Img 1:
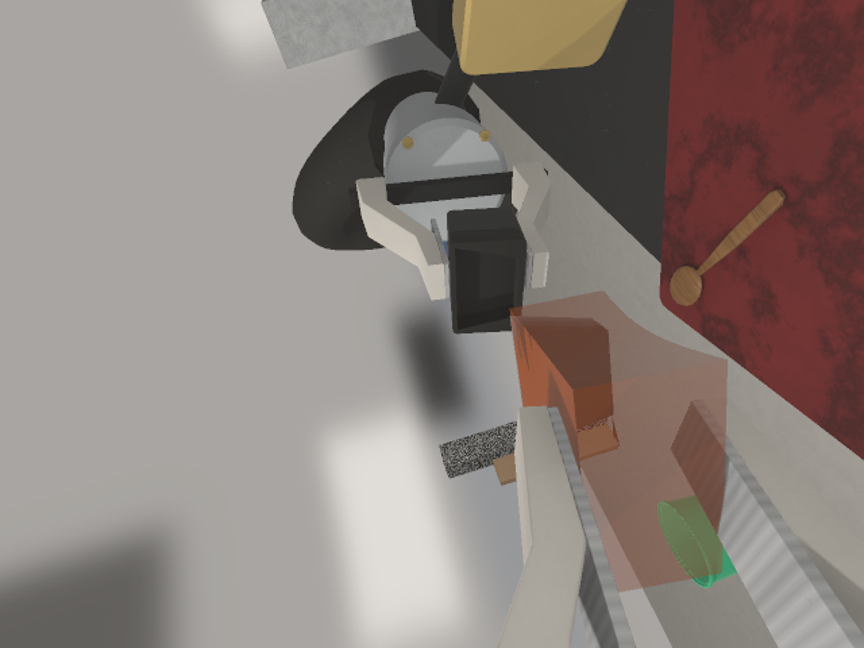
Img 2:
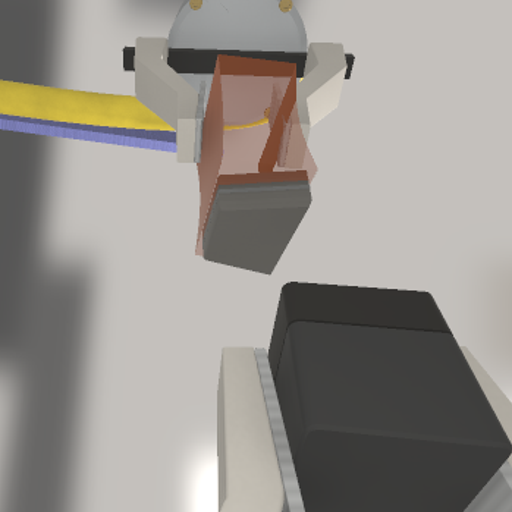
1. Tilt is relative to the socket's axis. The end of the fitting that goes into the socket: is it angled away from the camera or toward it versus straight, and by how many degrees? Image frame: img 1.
Away from the camera, 17°
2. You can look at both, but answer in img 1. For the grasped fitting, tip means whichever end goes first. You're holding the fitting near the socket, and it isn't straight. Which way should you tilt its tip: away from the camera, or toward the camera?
toward
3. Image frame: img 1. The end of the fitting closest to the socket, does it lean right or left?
It leans left.
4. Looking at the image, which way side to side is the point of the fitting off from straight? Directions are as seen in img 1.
Left
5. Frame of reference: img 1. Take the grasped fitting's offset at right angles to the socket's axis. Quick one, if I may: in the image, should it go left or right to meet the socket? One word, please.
left
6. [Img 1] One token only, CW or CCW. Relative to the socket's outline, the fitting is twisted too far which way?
CCW
